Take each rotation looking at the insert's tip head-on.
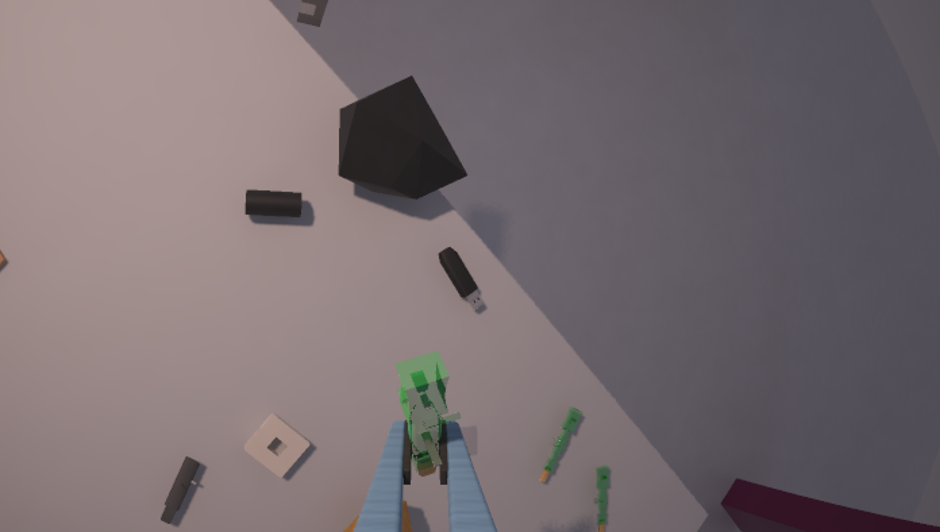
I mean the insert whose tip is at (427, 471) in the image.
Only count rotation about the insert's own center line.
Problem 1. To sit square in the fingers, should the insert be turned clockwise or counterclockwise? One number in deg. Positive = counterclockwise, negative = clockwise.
20
